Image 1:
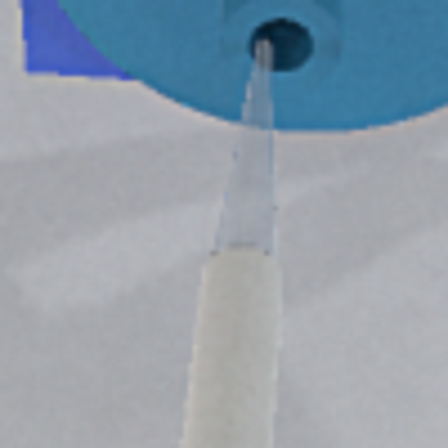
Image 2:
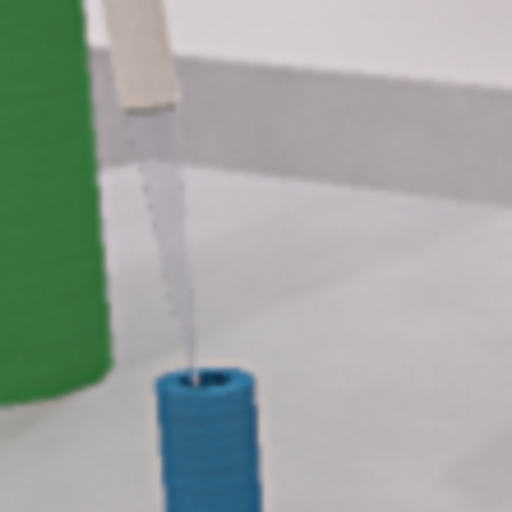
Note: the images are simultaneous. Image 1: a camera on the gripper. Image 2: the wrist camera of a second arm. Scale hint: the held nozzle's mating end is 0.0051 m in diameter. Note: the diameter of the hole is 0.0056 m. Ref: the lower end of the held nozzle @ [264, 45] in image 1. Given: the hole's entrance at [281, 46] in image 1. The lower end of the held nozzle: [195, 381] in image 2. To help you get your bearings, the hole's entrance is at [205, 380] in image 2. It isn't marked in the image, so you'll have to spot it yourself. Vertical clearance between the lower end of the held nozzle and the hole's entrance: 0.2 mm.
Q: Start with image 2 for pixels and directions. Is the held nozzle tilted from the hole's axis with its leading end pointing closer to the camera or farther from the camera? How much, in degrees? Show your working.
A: If it were straight, the held nozzle would be seen about 74° from end-on
It's seen about 76° from end-on
Its rear end leans 76 - 74 = 2° farther from the camera, so its leading end points closer to the camera
Answer: closer, 2°

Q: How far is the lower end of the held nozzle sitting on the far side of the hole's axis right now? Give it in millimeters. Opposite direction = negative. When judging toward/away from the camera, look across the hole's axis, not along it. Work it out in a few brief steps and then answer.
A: Image 2: leading end at [195, 381], hole at [205, 380]
Image 1: leading end at [264, 45], hole at [281, 46]
Let g be the gap along the axis, d the offset away from image 2's camera, and s the offset to the right in image 2
s ≈ -1.0 mm
In image 2 it looks -0.1 mm out along the axis: 0.96 g + 0.28 d = -0.1
In image 1 it looks -1.4 mm across the axis (right is positive): 0.8 d + 0.6 s = -1.4
Solving: g = 0.2 mm, d = -1.0 mm
Answer: -1.0

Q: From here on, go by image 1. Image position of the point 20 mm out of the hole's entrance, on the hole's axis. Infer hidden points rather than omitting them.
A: [276, 216]

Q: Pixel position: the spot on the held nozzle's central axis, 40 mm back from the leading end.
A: [232, 388]

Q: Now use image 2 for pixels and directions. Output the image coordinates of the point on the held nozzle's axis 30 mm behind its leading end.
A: [148, 92]

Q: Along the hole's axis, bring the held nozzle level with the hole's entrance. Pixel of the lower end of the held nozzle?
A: [195, 383]

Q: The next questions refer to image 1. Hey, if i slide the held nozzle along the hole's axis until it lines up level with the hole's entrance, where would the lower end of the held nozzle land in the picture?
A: [264, 44]

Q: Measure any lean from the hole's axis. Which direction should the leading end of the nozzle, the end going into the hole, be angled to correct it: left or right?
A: left

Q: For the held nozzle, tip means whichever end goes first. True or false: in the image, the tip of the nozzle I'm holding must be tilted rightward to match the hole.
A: False
